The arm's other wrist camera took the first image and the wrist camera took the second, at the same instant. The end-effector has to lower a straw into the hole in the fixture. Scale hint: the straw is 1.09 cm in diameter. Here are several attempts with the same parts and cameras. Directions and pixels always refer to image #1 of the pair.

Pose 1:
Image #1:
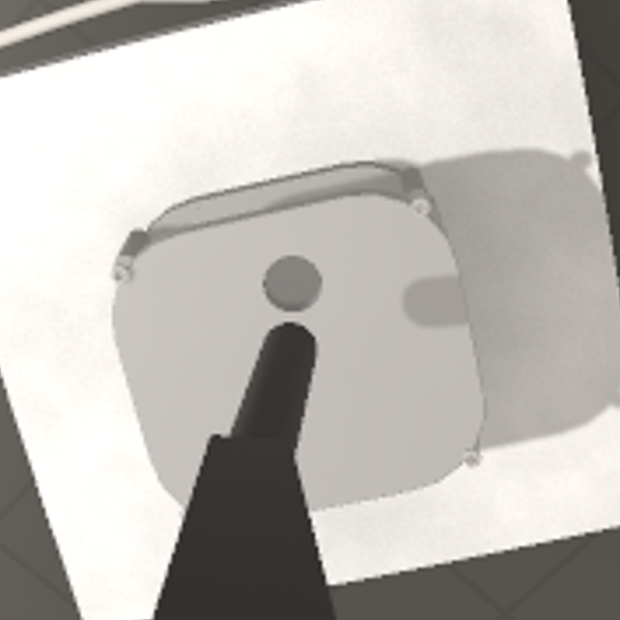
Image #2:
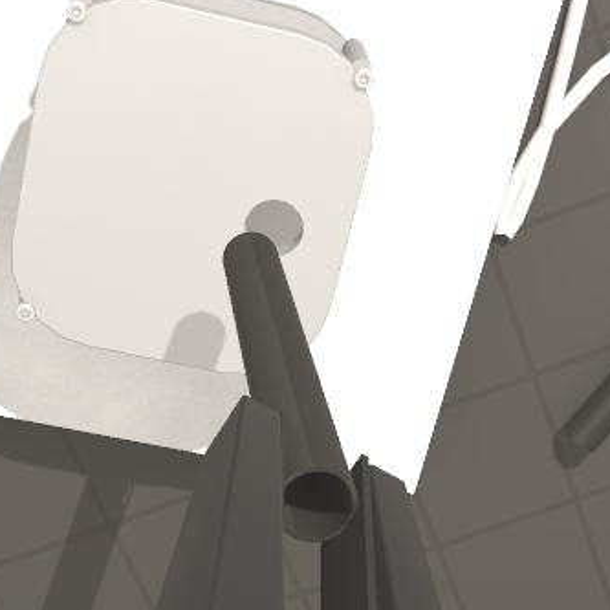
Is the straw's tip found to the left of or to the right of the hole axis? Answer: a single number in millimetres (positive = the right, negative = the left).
0.4

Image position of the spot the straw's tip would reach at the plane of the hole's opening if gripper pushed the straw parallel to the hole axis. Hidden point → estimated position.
(292, 309)

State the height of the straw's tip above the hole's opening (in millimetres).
26.5 mm

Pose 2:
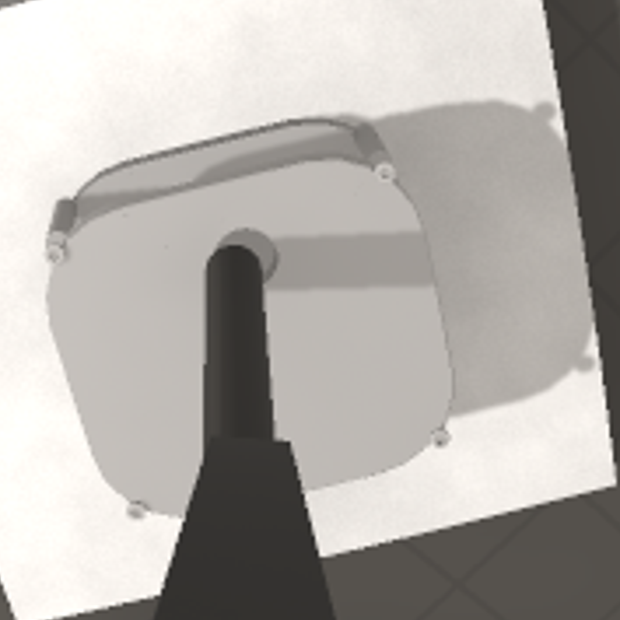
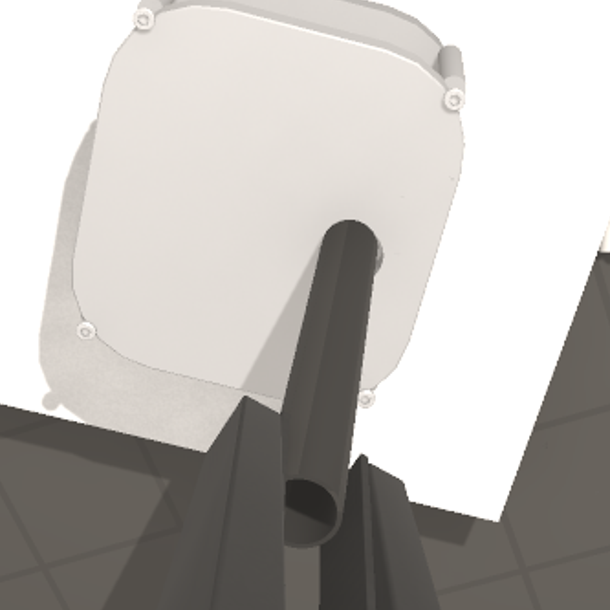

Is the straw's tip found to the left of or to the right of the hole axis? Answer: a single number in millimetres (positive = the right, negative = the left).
-2.6

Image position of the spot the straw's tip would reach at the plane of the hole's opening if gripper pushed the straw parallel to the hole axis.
(233, 266)

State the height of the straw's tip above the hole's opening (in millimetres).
2.4 mm

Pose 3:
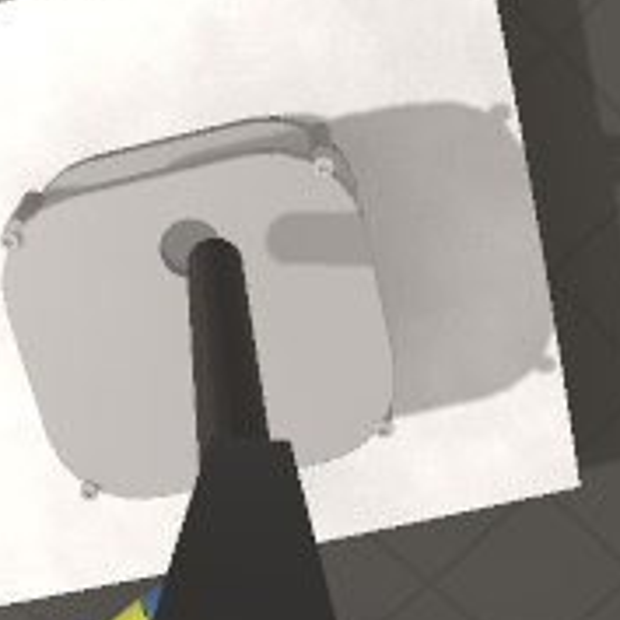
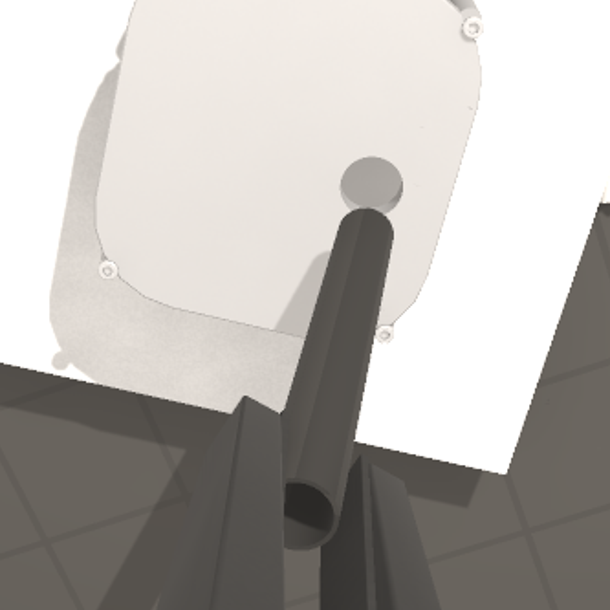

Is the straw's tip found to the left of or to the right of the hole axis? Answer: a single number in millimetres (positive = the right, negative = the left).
5.1

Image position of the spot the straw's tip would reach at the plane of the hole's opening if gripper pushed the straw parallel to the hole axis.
(217, 243)

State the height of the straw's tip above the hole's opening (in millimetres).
13.5 mm
